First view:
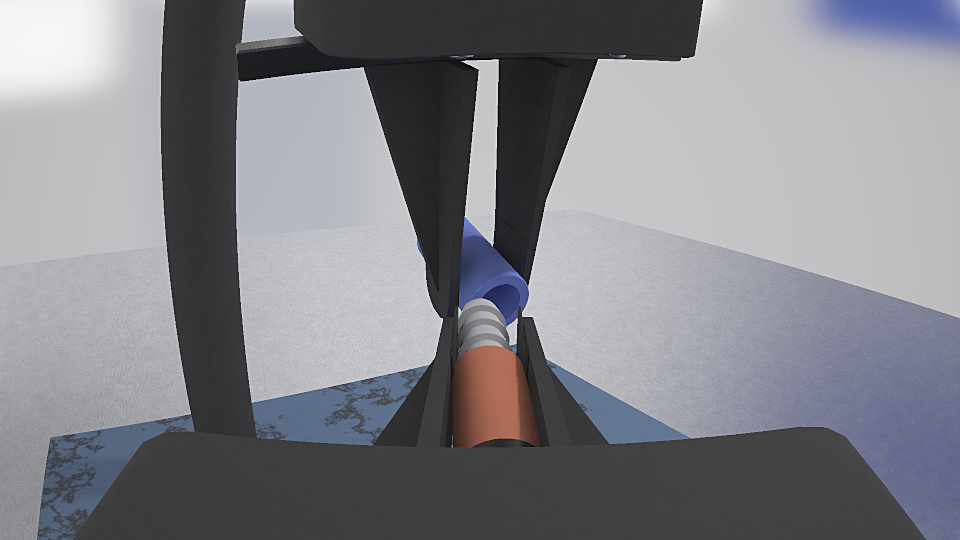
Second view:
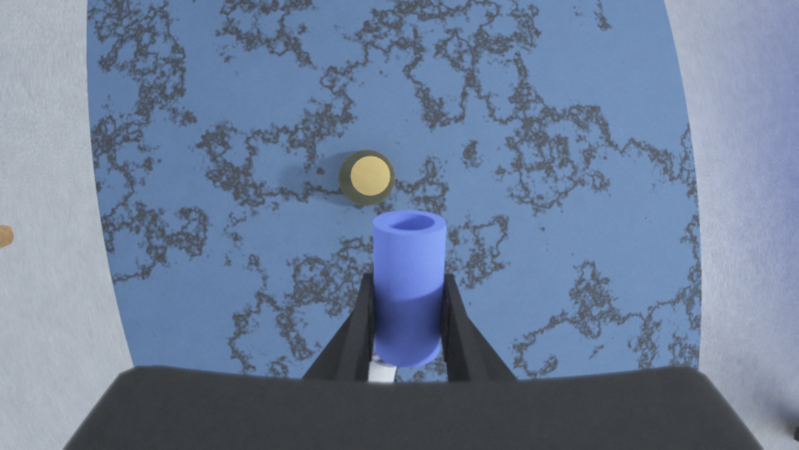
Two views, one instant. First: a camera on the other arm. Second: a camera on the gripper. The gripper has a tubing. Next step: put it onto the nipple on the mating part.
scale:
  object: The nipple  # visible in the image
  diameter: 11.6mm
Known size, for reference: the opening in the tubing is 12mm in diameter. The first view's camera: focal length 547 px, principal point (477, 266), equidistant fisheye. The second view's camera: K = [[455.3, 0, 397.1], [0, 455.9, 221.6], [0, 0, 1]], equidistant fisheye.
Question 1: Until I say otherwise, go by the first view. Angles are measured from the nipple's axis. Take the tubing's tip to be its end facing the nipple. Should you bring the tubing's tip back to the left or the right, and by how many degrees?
The left, 20°
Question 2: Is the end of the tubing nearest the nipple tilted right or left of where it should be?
right
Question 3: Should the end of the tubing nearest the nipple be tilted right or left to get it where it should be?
left
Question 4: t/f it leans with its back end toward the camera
true
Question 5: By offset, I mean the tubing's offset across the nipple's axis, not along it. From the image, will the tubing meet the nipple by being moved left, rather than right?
Yes
